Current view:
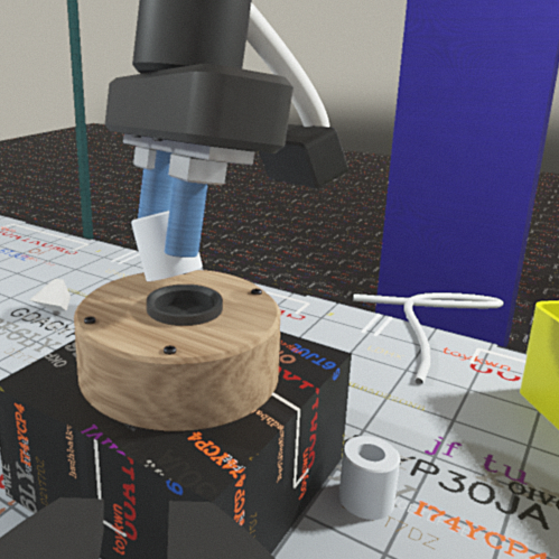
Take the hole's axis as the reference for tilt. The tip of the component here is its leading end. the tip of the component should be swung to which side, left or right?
left
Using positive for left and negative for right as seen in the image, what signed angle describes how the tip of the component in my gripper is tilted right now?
-13.4°
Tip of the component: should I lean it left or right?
Left.
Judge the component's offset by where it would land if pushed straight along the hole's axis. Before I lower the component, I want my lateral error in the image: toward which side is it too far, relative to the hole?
The left.
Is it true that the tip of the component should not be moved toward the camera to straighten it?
Yes
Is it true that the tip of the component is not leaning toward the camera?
No
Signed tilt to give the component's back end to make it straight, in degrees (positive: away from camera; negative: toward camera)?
-17.3°
